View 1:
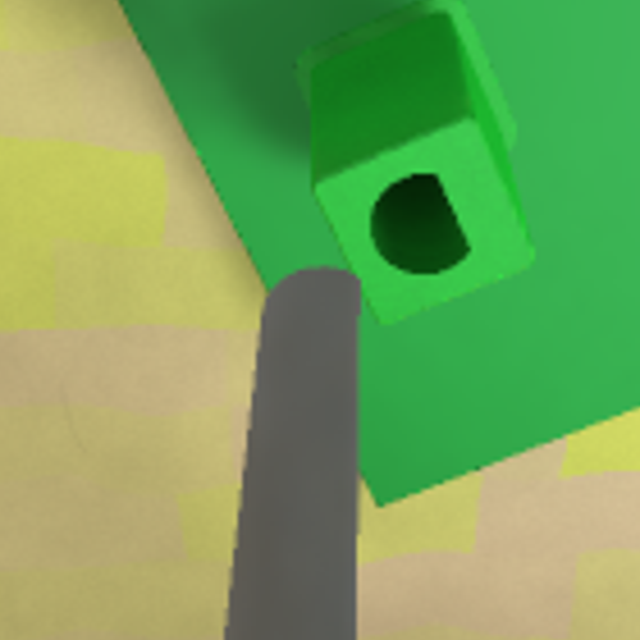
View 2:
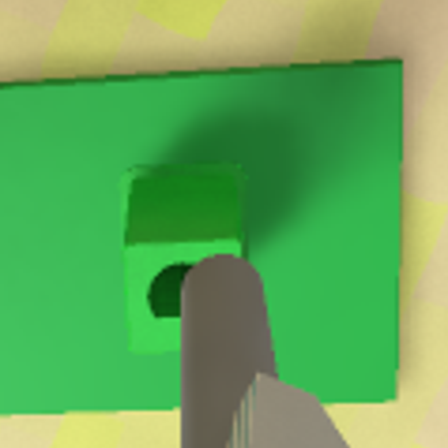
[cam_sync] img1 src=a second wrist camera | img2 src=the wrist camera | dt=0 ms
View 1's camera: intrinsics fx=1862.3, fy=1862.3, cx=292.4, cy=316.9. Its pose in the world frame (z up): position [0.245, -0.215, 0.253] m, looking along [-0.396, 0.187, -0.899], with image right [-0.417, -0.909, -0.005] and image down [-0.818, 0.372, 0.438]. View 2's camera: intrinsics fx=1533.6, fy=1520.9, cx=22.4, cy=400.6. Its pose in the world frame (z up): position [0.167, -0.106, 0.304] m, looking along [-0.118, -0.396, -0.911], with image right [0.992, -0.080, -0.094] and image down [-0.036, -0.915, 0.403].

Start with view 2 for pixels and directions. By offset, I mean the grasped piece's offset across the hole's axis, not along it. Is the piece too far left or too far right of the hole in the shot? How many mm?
Right, 6 mm

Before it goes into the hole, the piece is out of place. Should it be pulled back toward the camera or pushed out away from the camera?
Pushed out

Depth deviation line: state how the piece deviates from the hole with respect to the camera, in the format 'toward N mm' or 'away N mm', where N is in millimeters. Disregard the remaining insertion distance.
toward 10 mm

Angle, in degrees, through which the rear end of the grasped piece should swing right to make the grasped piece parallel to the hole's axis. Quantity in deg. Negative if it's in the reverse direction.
0

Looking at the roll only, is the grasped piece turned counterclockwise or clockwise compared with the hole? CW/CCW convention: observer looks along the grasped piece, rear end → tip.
Clockwise

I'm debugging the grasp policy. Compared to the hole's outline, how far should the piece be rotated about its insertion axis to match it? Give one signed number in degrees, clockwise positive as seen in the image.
-27°

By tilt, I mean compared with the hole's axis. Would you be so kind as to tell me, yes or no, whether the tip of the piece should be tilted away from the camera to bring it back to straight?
No

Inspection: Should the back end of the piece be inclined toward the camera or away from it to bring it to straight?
The back end should be inclined 2° away from the camera.

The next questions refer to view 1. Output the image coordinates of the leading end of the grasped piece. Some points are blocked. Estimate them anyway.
(322, 318)

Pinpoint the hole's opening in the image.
(424, 224)

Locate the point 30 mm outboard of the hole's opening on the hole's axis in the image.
(442, 345)

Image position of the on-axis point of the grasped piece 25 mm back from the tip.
(315, 448)

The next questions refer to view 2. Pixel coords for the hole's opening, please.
(184, 297)

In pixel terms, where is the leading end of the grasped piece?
(222, 291)

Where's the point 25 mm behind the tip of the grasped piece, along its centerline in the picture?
(226, 348)

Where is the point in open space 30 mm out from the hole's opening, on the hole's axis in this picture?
(185, 365)

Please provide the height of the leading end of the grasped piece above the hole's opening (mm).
26

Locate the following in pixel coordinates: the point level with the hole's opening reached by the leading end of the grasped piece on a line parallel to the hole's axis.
(218, 237)

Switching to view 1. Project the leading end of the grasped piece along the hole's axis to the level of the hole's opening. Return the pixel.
(320, 215)

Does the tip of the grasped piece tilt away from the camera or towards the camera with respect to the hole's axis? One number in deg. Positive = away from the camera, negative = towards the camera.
-1
